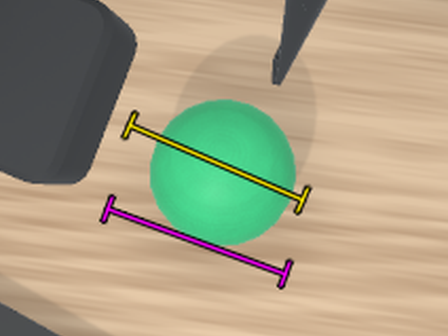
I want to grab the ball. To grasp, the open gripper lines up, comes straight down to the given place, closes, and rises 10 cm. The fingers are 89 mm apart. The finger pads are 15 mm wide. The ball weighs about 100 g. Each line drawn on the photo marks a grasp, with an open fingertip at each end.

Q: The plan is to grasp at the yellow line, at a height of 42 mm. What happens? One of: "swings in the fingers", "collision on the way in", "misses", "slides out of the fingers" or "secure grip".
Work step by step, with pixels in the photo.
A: Open fingertips: (129, 125) and (302, 200)
Way in: clear.
The fingers overlap it by 27 mm from their tips.
Width at the pads: 67 mm
Once gripped, the pads press on it about 10° from head-on.
Weight: about 100 g
Center of mass: (222, 173), 2 mm horizontally from the middle of where it's gripped
The pads can hold that.
Answer: secure grip
